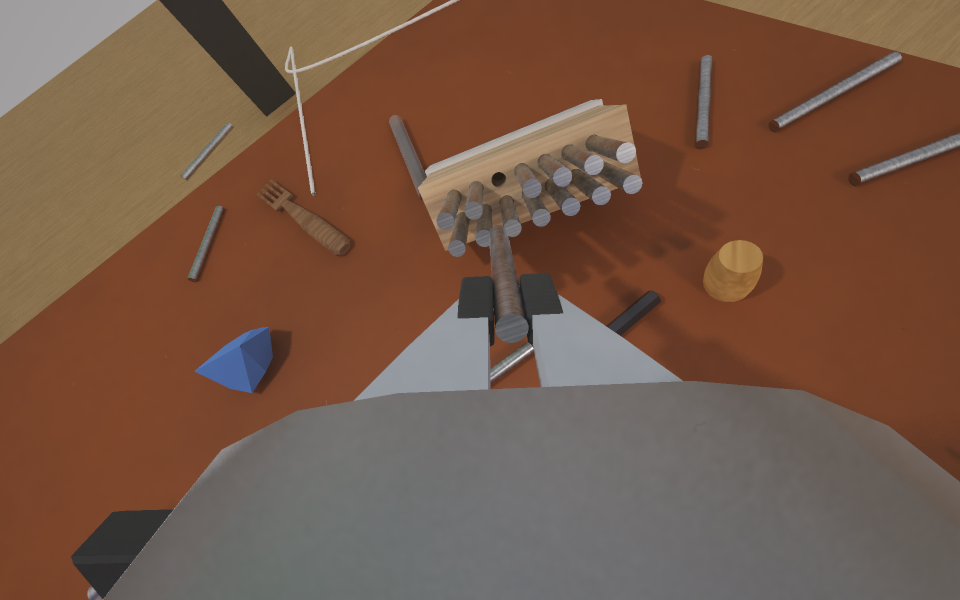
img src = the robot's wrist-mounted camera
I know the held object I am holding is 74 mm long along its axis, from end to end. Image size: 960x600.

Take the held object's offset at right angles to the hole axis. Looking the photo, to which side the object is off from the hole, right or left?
Left
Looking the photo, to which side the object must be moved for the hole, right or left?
Right
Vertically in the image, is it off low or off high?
Low
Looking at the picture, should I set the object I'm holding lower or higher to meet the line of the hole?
higher
